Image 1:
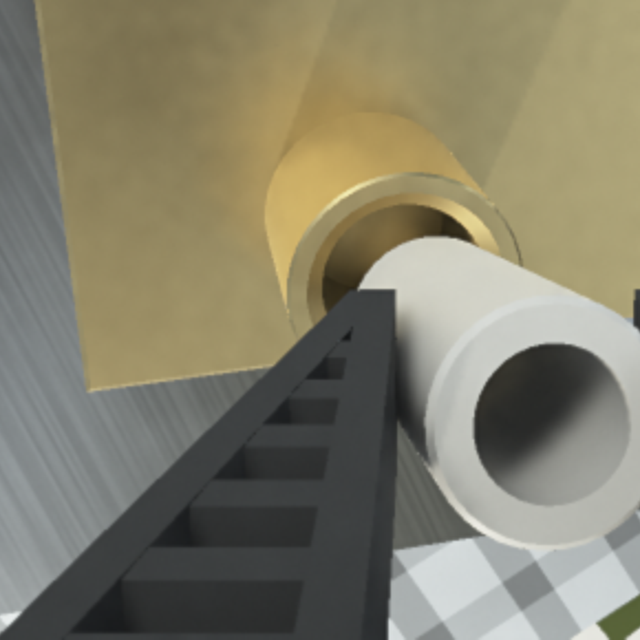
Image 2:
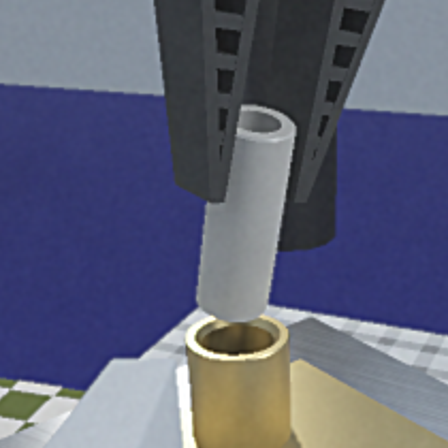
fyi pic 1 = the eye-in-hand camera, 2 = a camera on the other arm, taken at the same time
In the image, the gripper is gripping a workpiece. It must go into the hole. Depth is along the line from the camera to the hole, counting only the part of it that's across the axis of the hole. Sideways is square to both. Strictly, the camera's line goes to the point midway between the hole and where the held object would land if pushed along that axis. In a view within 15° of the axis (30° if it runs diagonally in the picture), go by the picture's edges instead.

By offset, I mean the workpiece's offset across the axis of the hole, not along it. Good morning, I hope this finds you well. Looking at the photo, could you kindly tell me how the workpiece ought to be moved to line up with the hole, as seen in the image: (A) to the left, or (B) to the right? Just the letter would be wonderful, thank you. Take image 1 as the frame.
A
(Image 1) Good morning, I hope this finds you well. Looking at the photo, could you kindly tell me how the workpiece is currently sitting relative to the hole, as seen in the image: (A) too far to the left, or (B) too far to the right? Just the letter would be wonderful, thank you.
B
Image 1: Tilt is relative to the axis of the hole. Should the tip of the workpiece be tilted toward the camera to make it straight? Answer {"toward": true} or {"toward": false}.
{"toward": true}
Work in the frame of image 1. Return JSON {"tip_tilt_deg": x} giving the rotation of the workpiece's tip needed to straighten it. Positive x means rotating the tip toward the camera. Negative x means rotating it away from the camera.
{"tip_tilt_deg": 13}
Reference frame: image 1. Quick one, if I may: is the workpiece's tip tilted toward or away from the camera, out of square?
Away
